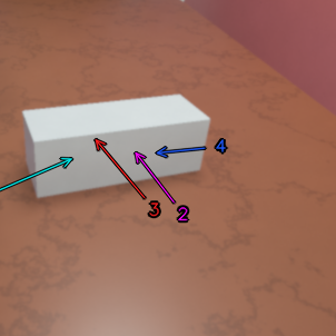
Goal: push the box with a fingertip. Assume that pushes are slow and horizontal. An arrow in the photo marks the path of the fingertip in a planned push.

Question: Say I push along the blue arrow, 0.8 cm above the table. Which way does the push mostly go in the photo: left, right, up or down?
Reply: left

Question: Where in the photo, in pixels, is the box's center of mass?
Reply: (114, 141)

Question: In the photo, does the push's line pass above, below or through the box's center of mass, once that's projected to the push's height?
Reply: Through it

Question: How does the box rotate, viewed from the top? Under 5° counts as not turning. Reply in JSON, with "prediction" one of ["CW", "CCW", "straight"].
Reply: {"prediction": "straight"}
